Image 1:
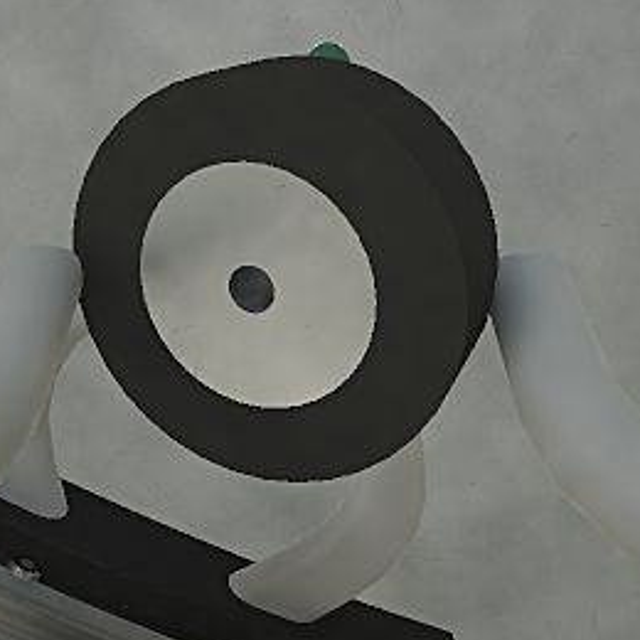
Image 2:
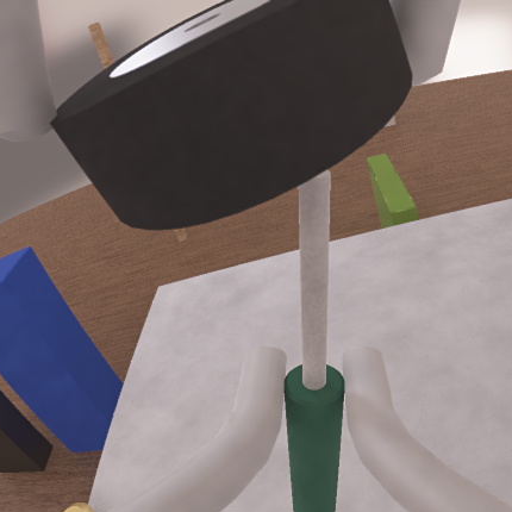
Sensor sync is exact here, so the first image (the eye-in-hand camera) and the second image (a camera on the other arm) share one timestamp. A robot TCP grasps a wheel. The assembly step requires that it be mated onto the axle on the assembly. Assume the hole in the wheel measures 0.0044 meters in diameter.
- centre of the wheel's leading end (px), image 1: [311, 245]
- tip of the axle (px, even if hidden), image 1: [381, 225]
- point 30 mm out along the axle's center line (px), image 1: [419, 340]
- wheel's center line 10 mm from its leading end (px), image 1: [269, 276]
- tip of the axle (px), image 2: [314, 172]
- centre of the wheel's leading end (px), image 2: [255, 125]
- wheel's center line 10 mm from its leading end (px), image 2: [217, 51]
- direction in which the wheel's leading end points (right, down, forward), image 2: [0.36, 0.66, 0.66]
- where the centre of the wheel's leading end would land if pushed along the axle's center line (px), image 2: [258, 182]
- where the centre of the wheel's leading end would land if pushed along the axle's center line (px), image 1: [309, 224]

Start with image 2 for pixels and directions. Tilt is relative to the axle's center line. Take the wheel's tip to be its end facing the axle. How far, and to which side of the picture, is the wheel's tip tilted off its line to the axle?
22° to the right

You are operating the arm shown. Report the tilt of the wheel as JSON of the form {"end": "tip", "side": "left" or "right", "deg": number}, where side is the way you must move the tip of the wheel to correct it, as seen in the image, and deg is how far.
{"end": "tip", "side": "left", "deg": 22}

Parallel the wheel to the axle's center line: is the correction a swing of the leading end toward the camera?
yes

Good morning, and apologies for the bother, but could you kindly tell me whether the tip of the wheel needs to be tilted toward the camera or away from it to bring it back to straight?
Toward

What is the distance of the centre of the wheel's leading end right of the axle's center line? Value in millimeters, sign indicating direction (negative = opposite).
-7

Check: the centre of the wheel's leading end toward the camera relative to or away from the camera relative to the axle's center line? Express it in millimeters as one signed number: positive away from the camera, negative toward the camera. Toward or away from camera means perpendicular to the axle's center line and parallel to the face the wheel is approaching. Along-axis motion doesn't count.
-3

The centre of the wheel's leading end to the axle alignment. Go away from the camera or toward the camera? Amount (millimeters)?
away, 3 mm

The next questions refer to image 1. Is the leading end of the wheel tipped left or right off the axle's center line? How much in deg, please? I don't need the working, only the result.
right, 22°
